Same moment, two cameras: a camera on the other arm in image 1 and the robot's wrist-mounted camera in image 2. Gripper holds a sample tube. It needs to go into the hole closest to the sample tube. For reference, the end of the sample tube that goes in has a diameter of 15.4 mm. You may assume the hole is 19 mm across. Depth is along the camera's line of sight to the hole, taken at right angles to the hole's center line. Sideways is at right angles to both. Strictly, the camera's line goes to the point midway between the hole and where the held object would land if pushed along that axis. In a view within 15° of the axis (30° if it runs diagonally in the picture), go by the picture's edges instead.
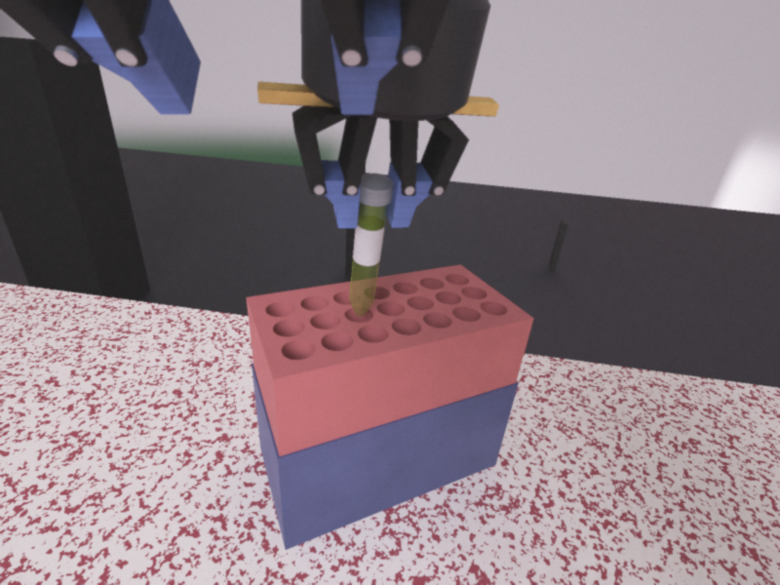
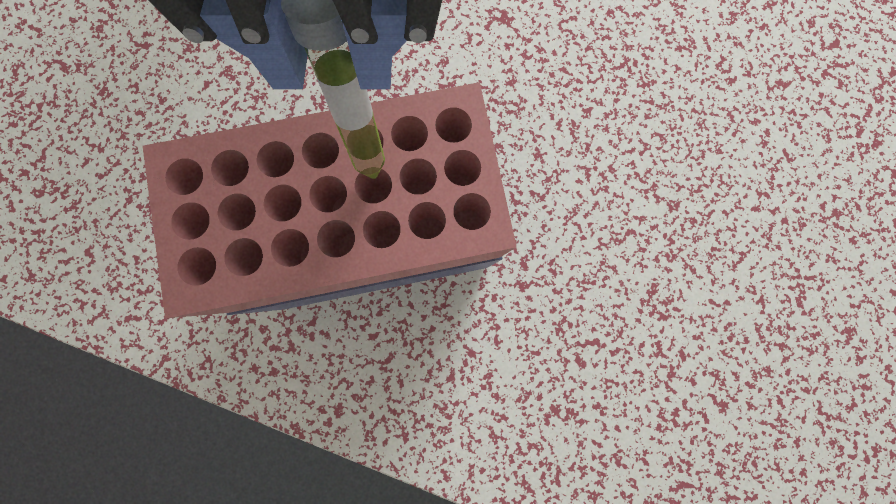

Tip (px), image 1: [359, 314]
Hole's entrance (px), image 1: [359, 314]
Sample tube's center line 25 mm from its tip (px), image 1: [363, 286]
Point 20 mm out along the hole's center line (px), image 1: [360, 287]
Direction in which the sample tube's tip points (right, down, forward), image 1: [-0.13, 0.75, 0.65]
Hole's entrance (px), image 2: [373, 185]
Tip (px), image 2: [373, 175]
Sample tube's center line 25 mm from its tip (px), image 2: [363, 146]
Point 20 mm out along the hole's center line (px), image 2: [365, 173]
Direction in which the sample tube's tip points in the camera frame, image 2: [0.00, 0.33, 0.94]
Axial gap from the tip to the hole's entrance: 3 mm
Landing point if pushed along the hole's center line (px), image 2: [374, 176]
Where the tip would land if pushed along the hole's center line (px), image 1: [359, 318]
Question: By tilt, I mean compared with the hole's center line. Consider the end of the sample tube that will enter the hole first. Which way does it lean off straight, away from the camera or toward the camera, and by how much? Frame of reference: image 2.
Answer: Toward the camera, 12°
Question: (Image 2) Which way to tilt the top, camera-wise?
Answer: Toward the camera.
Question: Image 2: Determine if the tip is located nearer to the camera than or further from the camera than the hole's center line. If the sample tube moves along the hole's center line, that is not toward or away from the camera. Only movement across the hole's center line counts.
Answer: Further
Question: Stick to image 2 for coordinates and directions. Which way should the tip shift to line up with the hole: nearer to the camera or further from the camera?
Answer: Nearer
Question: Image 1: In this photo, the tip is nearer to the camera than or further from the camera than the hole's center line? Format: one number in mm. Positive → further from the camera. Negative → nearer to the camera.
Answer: -4
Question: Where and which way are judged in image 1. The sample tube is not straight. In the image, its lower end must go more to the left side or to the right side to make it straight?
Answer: right
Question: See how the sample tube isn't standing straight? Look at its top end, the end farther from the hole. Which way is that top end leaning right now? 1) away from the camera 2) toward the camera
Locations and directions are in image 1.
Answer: 2
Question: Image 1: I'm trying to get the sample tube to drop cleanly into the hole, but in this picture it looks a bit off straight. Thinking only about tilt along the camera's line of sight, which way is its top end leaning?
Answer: Toward the camera
